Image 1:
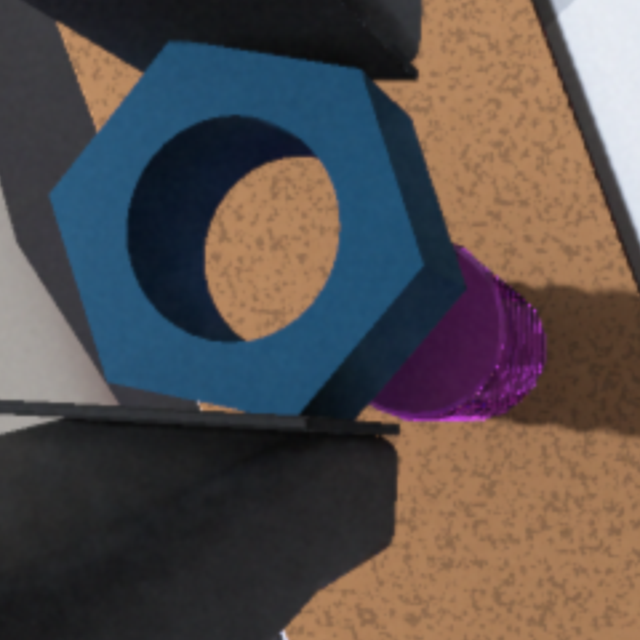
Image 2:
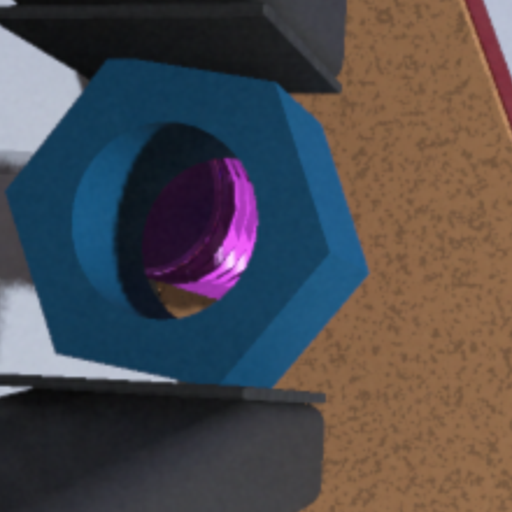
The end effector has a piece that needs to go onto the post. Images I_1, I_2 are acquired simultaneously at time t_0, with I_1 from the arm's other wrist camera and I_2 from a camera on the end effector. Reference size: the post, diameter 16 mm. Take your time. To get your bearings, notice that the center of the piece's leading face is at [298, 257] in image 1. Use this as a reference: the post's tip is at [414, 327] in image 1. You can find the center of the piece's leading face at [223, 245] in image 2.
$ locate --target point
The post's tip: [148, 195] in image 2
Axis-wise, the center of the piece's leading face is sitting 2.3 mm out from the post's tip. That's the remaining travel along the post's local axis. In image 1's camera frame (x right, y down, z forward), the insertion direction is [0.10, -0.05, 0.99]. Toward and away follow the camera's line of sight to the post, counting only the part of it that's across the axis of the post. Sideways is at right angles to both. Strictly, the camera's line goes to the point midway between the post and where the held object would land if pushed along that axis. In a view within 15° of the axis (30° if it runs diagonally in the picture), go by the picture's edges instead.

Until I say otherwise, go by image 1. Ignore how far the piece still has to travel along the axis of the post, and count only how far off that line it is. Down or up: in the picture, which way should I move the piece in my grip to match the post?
down

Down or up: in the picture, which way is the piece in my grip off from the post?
up

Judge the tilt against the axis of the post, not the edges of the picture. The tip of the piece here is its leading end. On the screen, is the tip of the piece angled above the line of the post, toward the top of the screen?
No

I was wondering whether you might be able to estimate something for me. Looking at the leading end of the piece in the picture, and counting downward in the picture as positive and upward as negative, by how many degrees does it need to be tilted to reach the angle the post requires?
-2°

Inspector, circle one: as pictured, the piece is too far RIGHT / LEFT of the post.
Left

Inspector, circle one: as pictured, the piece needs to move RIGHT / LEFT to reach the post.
Right

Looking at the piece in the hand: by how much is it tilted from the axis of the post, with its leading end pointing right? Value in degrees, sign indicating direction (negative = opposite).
5

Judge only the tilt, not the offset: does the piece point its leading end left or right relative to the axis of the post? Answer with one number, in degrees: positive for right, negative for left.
5

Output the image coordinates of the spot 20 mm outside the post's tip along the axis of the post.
[358, 307]

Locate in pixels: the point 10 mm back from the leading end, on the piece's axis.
[250, 237]

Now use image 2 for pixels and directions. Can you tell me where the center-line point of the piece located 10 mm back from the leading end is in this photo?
[180, 228]

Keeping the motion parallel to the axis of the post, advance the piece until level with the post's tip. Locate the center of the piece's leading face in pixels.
[233, 249]

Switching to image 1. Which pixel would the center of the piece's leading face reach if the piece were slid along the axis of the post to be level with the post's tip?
[305, 260]
